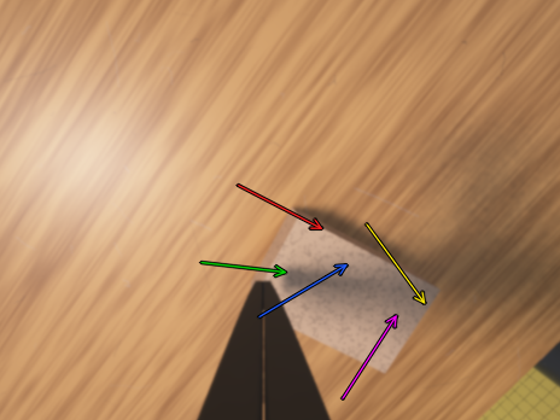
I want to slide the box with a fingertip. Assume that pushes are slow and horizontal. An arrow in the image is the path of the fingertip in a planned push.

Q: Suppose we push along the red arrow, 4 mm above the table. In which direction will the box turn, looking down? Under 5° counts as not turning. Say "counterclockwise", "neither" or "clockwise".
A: clockwise
